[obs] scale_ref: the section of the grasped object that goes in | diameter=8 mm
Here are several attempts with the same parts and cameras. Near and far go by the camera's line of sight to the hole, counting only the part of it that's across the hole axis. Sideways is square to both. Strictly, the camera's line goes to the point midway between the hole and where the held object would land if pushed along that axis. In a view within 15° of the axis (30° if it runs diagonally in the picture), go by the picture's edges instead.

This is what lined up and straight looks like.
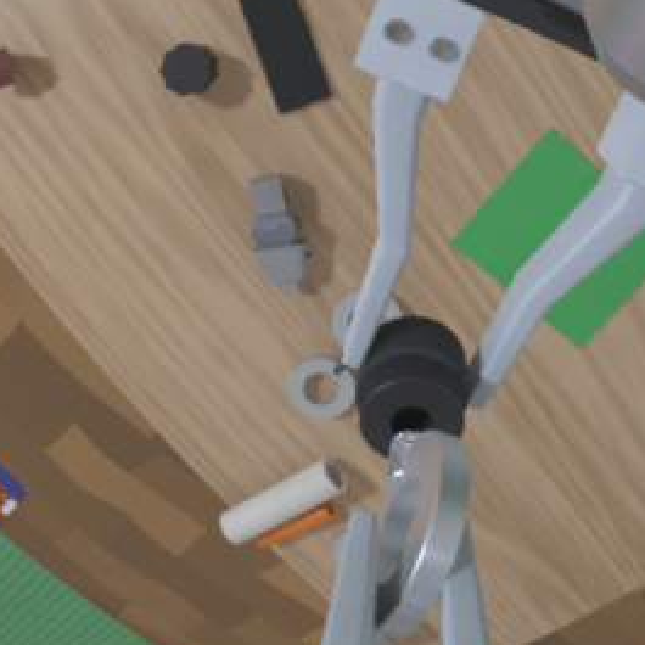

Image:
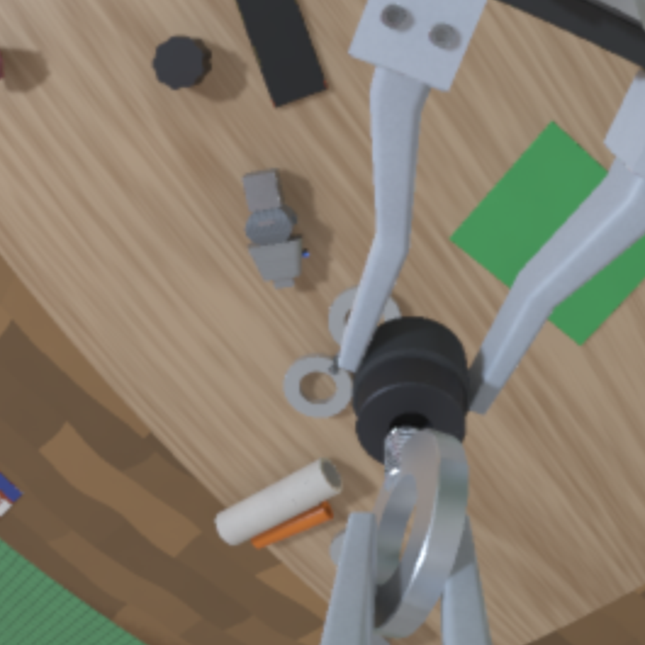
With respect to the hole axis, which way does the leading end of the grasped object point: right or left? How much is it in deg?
1° left
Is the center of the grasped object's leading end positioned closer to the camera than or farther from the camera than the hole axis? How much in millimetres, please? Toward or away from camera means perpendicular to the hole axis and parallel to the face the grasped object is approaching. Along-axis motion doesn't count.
1.6 mm farther
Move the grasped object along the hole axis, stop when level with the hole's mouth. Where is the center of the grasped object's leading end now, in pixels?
(406, 436)

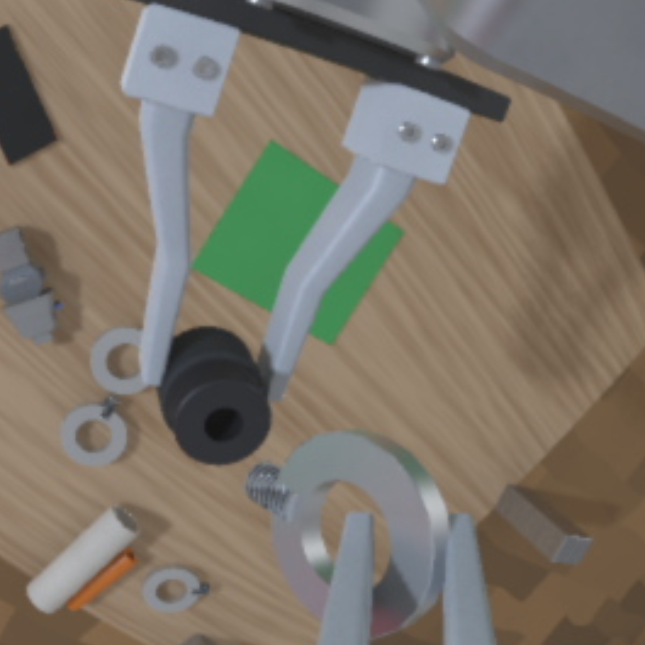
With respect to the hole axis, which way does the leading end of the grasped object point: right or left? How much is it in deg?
26° left
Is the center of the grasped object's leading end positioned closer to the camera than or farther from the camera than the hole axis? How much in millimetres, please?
0.3 mm closer
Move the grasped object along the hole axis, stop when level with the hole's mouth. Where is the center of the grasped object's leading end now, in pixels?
(234, 420)

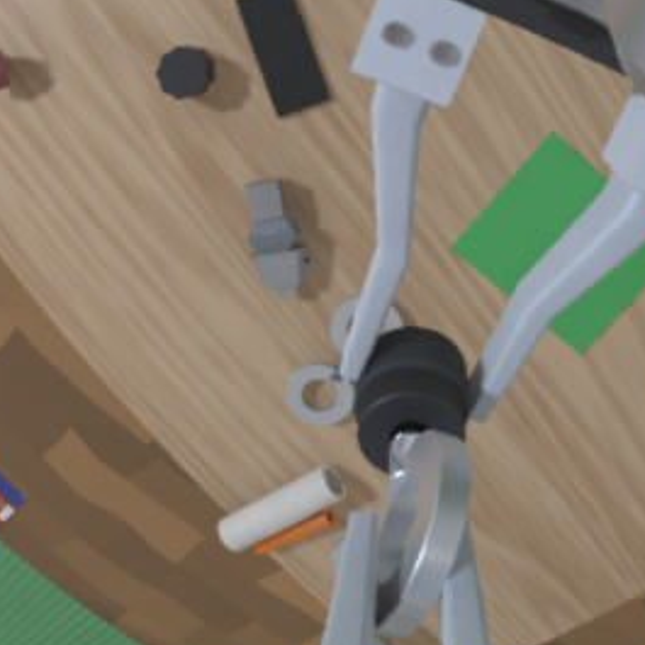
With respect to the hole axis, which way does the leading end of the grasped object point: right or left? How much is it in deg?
0°
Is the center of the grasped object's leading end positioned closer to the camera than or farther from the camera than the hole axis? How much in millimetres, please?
0.0 mm
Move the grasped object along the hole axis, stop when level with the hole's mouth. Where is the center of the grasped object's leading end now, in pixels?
(411, 438)

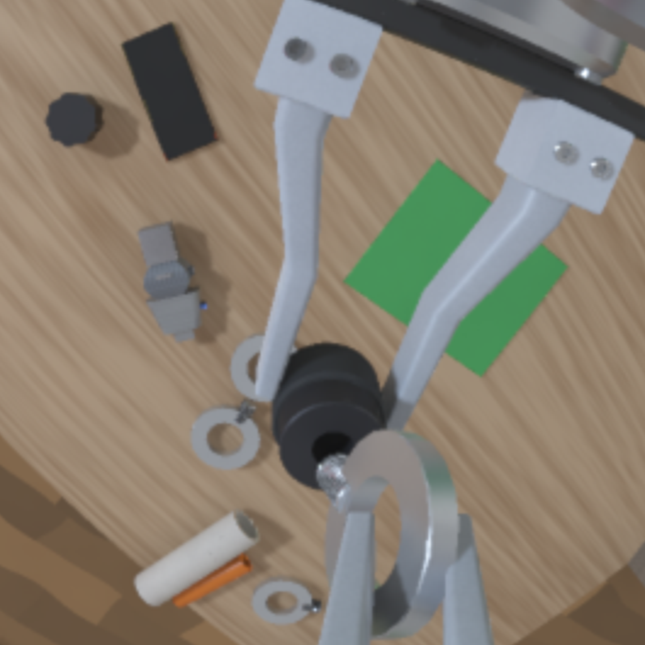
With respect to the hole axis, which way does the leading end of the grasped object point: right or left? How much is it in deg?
16° left
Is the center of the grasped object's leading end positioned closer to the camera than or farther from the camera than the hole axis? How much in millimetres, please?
2.5 mm farther
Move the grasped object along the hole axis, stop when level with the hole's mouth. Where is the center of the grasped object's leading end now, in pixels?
(334, 460)

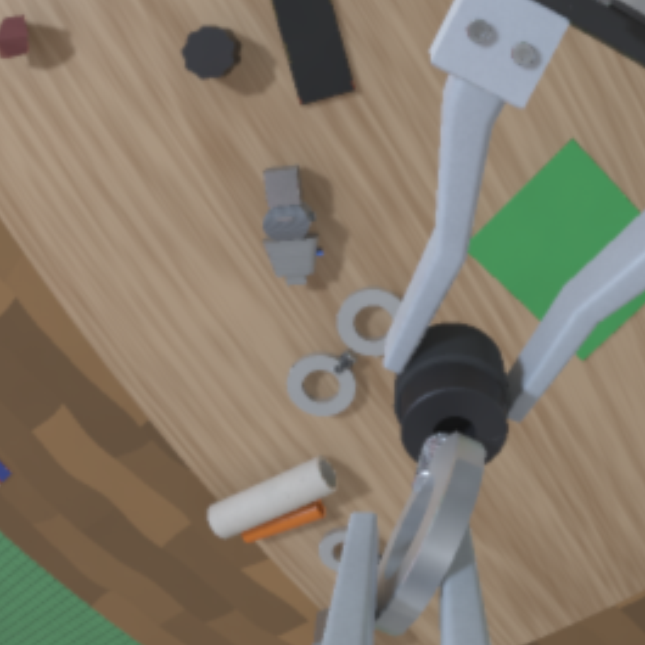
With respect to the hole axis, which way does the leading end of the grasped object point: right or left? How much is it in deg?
10° right
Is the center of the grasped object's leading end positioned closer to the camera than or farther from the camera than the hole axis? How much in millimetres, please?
0.5 mm farther
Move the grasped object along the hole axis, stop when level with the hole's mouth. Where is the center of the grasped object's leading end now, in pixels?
(443, 436)

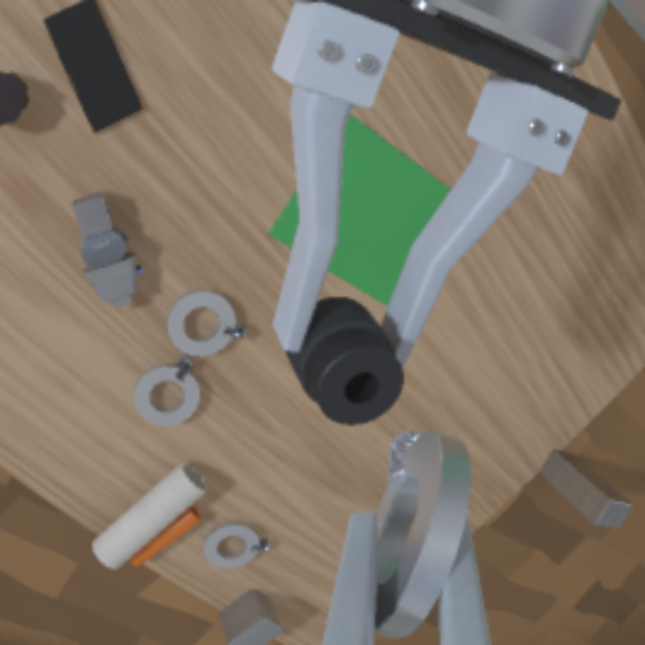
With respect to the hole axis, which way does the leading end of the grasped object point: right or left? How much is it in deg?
21° right
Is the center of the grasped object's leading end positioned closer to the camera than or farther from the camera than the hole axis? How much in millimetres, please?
5.1 mm closer
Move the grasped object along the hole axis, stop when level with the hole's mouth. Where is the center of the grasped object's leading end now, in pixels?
(359, 368)

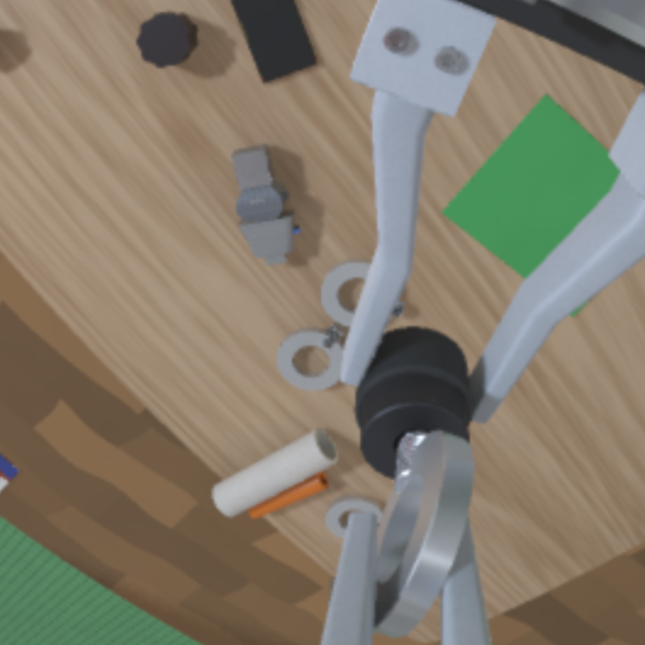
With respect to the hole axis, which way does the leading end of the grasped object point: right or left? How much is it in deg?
4° right
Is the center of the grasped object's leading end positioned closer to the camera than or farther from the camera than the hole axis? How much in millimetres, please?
1.0 mm closer
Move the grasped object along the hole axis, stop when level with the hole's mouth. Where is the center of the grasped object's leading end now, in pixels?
(419, 442)
